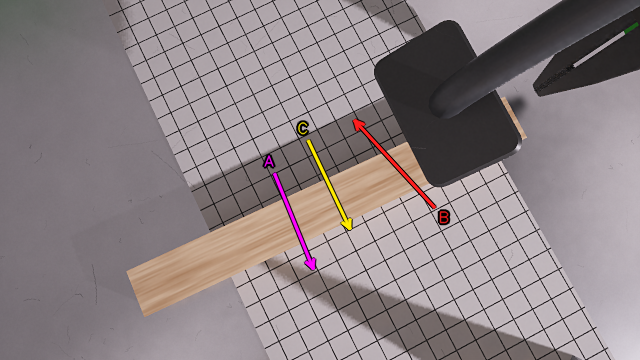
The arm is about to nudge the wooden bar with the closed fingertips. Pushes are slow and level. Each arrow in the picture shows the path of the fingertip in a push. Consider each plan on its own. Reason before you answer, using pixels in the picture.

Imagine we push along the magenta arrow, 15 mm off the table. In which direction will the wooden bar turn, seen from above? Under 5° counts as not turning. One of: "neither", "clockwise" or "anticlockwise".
Center of mass: (330, 204)
Path: (274, 174) to (313, 268)
Looking along the push, its line passes 27 mm right of the center of mass.
Pushing on the right turns it counterclockwise.
Answer: anticlockwise

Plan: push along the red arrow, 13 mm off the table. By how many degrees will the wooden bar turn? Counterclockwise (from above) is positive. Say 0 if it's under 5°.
Center of mass: (330, 204)
Path: (434, 207) to (355, 121)
Looking along the push, its line passes 51 mm right of the center of mass.
Pushing on the right turns it counterclockwise.
Answer: 26
